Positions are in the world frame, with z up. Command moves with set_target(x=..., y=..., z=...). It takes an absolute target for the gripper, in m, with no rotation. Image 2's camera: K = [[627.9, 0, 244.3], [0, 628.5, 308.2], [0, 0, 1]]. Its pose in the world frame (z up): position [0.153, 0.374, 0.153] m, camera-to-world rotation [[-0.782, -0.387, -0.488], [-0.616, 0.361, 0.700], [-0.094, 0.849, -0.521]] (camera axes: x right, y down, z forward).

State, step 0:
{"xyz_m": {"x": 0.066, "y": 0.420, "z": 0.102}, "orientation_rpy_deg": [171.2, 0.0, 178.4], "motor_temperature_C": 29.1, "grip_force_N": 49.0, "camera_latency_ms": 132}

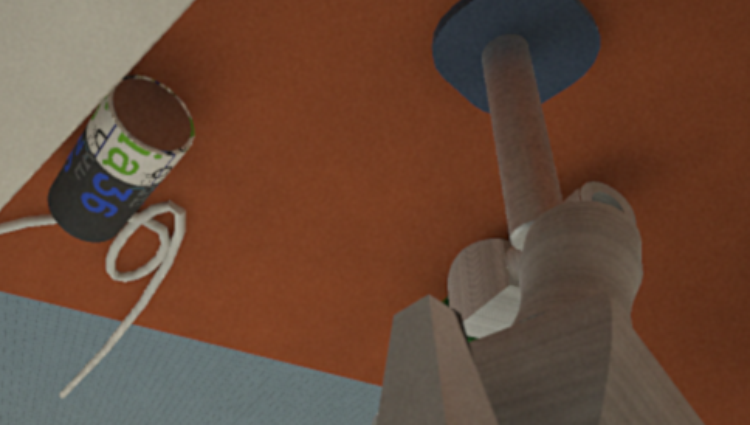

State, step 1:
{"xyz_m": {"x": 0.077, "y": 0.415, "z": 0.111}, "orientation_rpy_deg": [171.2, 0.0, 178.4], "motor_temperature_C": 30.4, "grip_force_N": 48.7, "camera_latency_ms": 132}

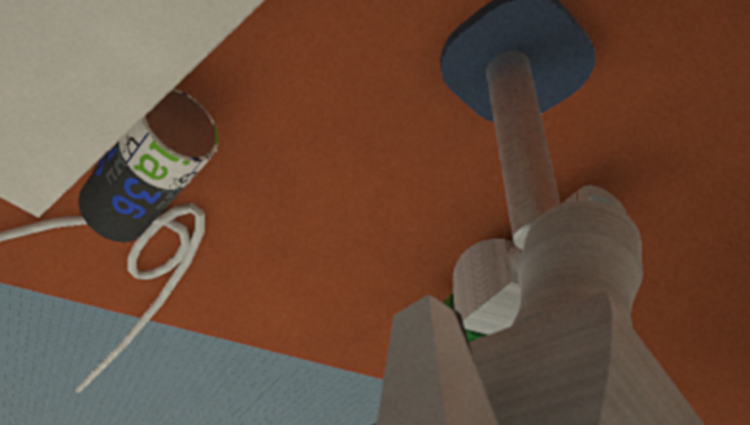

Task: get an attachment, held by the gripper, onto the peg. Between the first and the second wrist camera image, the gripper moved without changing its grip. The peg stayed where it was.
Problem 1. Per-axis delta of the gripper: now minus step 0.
{"x": 0.011, "y": -0.005, "z": 0.009}
